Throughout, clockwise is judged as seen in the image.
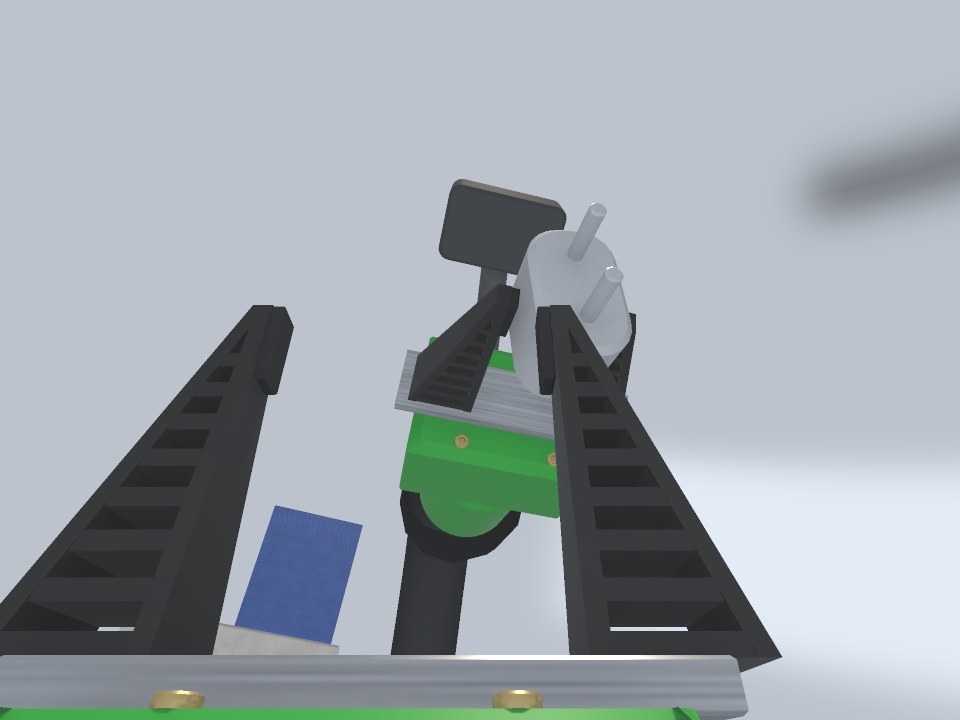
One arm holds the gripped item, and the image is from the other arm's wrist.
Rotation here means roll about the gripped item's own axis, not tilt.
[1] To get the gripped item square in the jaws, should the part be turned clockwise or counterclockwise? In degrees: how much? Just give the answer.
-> 13° clockwise

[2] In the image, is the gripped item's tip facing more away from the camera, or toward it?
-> Toward

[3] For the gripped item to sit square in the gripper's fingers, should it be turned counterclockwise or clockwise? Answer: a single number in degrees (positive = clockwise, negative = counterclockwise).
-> +13
